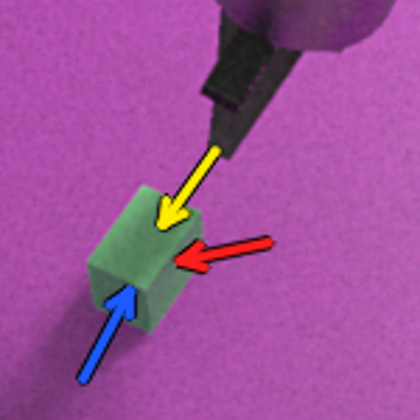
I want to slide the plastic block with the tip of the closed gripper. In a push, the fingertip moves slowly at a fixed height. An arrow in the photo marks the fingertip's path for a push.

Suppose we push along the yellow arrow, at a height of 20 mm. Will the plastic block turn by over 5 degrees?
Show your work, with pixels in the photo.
The push goes from (215, 150) to (162, 224).
In the photo, it goes mostly down.
The center of mass is at (147, 259). Projected to the push's height, it's at (145, 248).
The push's line passes through the center of mass.
Pushing down, through the center of mass, slides it with almost no turn.
Answer: No.
